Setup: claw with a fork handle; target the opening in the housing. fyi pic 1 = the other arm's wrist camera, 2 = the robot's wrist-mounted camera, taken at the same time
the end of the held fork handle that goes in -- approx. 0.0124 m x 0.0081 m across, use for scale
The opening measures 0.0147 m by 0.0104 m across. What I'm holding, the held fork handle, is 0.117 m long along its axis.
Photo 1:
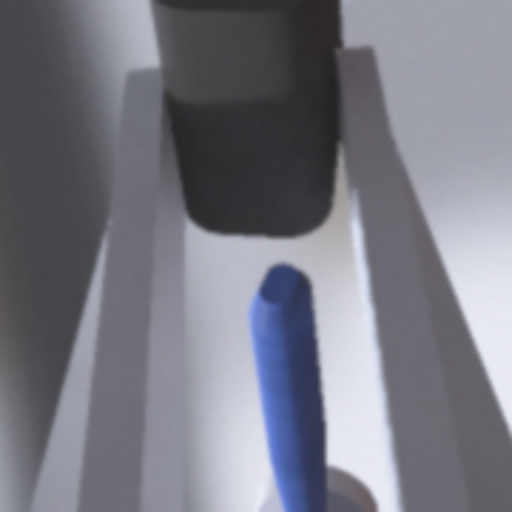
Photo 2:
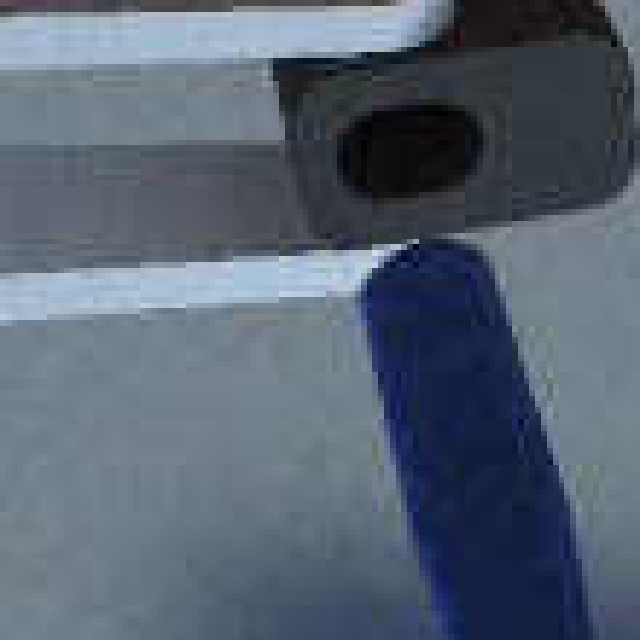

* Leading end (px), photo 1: x=278, y=283
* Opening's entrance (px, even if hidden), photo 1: x=266, y=171
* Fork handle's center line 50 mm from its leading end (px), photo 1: x=302, y=478
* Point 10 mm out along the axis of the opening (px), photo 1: x=272, y=220
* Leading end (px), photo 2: x=419, y=265
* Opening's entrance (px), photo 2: x=410, y=151
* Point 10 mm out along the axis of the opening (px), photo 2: x=425, y=203
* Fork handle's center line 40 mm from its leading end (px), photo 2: x=495, y=544
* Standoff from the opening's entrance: 20.8 mm
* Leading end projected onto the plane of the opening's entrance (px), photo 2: x=388, y=152
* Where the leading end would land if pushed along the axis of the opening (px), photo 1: x=267, y=183

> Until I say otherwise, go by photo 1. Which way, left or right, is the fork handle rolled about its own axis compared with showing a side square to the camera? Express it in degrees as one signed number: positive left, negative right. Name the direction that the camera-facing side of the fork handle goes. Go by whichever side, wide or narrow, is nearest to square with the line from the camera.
28

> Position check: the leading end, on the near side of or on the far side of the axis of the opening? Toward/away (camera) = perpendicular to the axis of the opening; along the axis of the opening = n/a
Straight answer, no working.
Near side

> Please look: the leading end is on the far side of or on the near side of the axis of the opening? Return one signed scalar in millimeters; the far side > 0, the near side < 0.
-2.2

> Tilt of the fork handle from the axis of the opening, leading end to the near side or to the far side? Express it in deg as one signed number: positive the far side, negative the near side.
0

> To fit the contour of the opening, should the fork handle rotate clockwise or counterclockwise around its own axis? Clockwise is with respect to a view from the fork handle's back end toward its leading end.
Clockwise

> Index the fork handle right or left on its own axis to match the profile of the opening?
Right
